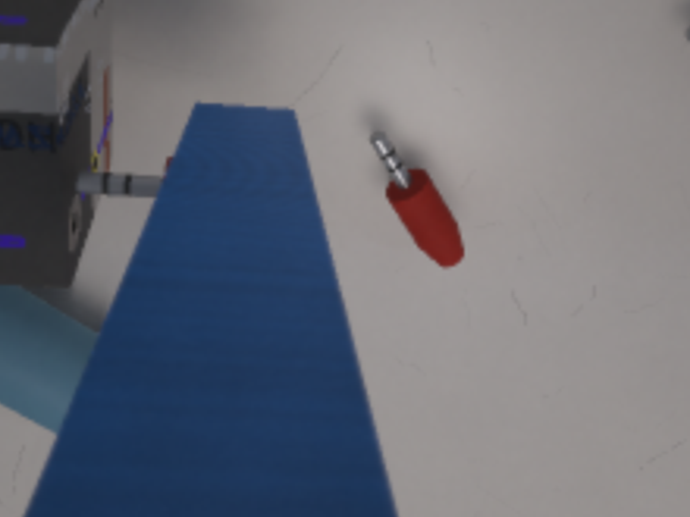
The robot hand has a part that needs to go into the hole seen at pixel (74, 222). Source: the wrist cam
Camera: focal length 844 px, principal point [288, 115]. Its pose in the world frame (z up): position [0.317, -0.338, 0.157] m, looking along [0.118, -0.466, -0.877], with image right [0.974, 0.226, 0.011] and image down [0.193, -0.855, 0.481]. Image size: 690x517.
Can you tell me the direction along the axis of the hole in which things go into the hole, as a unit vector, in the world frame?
[-0.99, -0.14, 0.00]
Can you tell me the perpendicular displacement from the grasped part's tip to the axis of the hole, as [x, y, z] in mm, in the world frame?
[1.4, -9.6, -2.2]
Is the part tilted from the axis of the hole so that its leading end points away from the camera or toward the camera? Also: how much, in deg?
Unclear from this view: probably between 19 degrees toward and 16 degrees away. A closer look or another angle would help.
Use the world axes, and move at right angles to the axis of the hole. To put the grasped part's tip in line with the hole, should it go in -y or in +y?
-y
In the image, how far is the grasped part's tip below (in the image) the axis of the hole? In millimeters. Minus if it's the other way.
-7
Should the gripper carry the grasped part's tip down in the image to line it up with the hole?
Yes
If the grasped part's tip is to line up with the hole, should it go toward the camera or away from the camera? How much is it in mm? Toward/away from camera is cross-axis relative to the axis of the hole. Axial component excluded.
Unclear from this view: probably between 0 mm and 12 mm away. I'd look again from closer, or from another side.
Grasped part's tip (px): [76, 181]
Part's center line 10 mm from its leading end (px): [140, 186]
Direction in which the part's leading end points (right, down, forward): [-1.00, -0.07, -0.05]
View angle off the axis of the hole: 79 degrees
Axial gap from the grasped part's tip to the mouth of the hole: 1 mm
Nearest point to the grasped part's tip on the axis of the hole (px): [81, 223]
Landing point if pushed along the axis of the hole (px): [69, 181]
